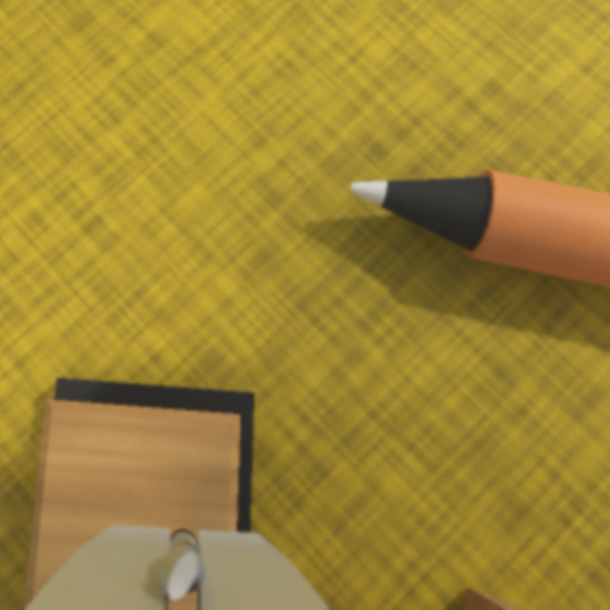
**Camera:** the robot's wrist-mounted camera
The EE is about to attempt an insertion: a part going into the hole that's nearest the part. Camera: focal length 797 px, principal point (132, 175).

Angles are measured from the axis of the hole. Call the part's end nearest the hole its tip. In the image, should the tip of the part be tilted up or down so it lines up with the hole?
up
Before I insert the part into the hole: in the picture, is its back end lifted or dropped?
Lifted
